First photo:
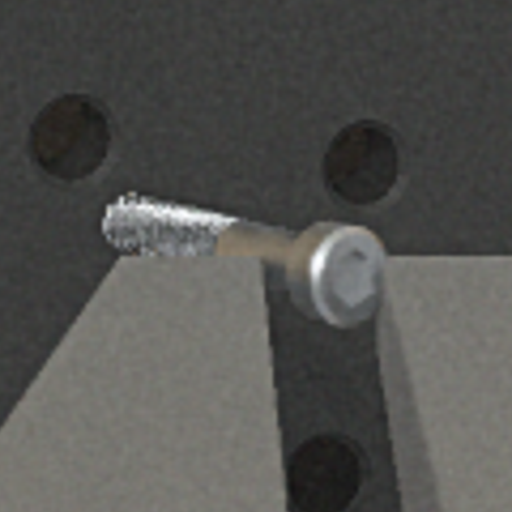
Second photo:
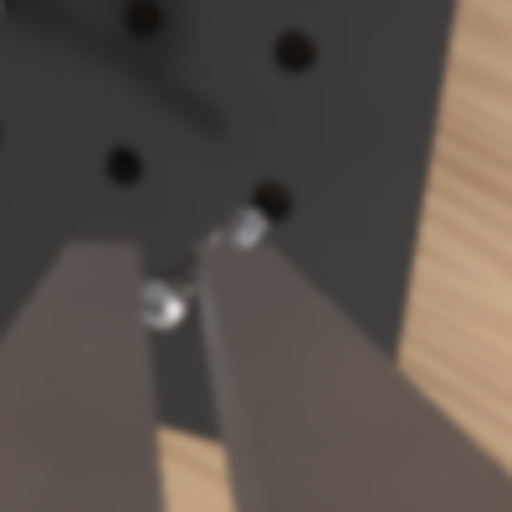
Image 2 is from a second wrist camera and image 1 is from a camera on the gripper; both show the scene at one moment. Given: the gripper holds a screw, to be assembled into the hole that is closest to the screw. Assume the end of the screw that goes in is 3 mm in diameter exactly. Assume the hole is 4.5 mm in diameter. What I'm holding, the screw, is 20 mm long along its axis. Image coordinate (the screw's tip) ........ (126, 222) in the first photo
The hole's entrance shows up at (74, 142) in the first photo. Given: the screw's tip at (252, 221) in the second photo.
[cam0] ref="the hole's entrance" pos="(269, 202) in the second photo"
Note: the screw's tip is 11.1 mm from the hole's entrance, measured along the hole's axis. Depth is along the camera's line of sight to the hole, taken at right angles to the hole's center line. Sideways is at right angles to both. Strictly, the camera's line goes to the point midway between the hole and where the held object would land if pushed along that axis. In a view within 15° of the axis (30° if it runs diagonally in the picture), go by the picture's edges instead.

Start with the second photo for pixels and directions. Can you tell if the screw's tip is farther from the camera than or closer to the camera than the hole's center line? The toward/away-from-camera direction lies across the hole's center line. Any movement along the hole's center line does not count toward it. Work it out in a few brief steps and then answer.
The second photo: tip at (252, 221), hole at (269, 202)
The first photo: tip at (126, 222), hole at (74, 142)
Let g be the gap along the axis, d the offset away from the second photo's camera, and s the offset to the right in the second photo
s ≈ -0.8 mm
In the second photo it looks 2.6 mm out along the axis: 0.38 g + 0.92 d + 0.01 s = 2.6
In the first photo it looks 4.7 mm out along the axis: 0.32 g - 0.25 d - 0.91 s = 4.7
Solving: g = 11.1 mm, d = -1.7 mm
=> closer
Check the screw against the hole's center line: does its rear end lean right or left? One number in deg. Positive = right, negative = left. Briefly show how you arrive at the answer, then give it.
Tip at (252, 221)
20 mm back along its center line: (156, 302)
If it were straight, that would be at (213, 298)
The difference has a component of 49.4 px left
At about 10.82 px/mm, that's 49.4 / 10.82 = 4.6 mm
Its rear end leans asin(4.6 / 20) = 13° that way, so its tip points right
=> -13
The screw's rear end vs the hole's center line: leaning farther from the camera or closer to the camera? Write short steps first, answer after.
Tip at (252, 221)
20 mm back along its center line: (156, 302)
If it were straight, that would be at (213, 298)
The difference has a component of 35.8 px farther from the camera
At about 9.81 px/mm, that's 35.8 / 9.81 = 3.6 mm
Its rear end leans asin(3.6 / 20) = 10° that way, so its tip points closer to the camera
=> farther
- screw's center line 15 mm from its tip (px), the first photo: (288, 261)
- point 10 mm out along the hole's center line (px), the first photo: (121, 180)
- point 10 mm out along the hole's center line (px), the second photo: (253, 235)
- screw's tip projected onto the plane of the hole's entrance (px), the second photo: (270, 186)
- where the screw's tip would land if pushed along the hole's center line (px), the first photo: (74, 177)
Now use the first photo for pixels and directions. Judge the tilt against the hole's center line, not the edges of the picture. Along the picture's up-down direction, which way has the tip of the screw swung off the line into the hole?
Downward
